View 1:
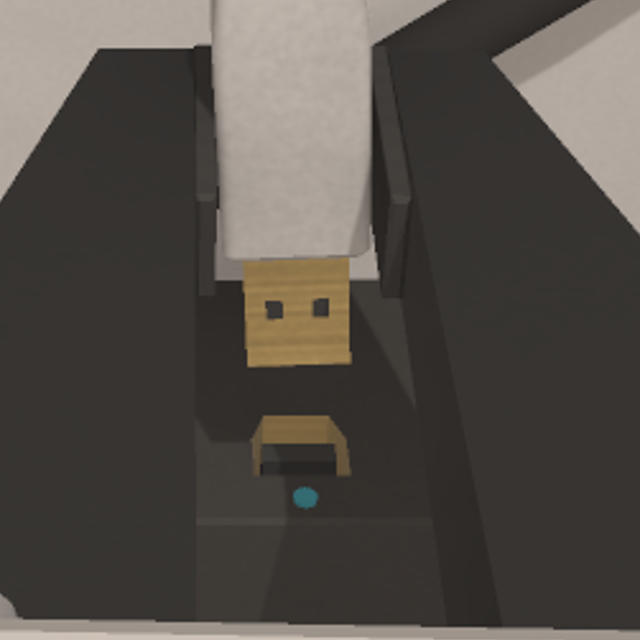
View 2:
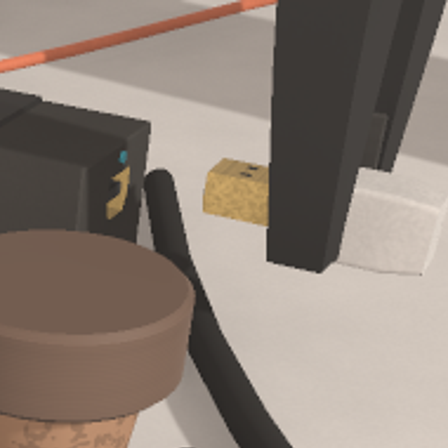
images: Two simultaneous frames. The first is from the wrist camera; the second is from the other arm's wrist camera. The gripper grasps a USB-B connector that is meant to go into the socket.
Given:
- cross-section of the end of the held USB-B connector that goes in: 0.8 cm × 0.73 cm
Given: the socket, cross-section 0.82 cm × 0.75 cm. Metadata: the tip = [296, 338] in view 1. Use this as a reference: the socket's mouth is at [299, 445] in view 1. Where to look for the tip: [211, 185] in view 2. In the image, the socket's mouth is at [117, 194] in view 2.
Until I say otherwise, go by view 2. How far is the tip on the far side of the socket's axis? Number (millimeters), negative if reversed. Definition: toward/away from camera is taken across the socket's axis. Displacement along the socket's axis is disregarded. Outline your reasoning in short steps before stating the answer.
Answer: View 2: tip at [211, 185], socket at [117, 194]
View 1: tip at [296, 338], socket at [299, 445]
Let g be the gap along the axis, d the offset away from view 2's camera, and s the offset downward in view 2
s ≈ -4.5 mm
In view 2 it looks 14.5 mm out along the axis: 0.94 g + 0.35 d = 14.5
In view 1 it looks -0.7 mm across the axis (right is positive): -0.96 d + 0.27 s = -0.7
Solving: g = 15.6 mm, d = -0.5 mm
Answer: -0.5
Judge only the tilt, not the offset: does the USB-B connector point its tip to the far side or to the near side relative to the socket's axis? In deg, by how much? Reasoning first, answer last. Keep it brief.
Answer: If it were straight, the USB-B connector would be seen about 73° from end-on
It's seen about 76° from end-on
Its tail end leans 76 - 73 = 3° to the far side, so its tip points to the near side
Answer: near side, 3°
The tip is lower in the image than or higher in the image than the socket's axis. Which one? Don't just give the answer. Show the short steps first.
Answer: Tip at [211, 185], socket at [117, 194]
Gap along the axis ≈ 15.6 mm
Pushed straight in, it lands at [123, 167]
Its miss has a component of 27.7 px toward the top of the picture
Scale that way ≈ 6.12 px/mm
Offset = 27.7 / 6.12 = 4.5 mm
Answer: higher
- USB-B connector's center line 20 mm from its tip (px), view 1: [290, 125]
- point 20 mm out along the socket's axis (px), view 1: [309, 261]
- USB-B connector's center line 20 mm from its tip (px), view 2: [332, 211]
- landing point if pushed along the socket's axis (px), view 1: [288, 481]
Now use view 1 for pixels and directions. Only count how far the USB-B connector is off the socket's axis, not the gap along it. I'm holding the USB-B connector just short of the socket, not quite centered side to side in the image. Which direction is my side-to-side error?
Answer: Leftward.
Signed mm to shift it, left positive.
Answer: -0.7 mm
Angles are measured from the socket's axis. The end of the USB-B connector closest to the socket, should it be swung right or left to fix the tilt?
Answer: It should be swung left.
